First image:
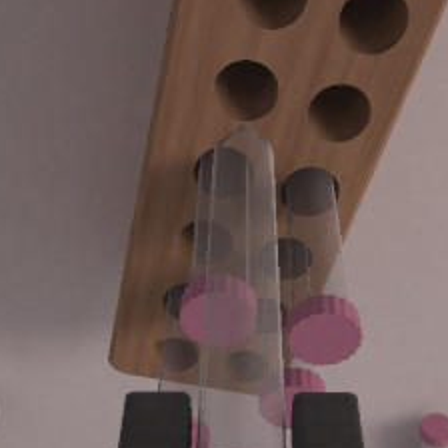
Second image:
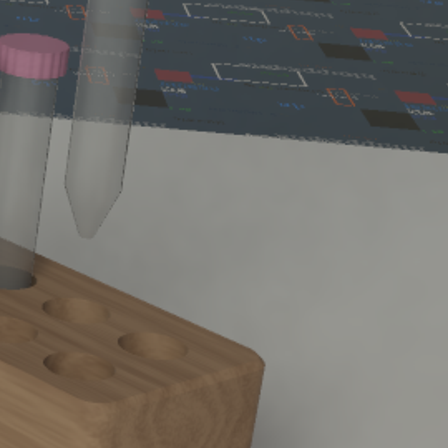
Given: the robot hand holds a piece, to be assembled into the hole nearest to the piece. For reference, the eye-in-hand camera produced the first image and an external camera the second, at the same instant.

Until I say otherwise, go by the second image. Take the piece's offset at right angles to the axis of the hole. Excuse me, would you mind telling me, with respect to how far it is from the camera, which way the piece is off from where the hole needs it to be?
Too far from the camera
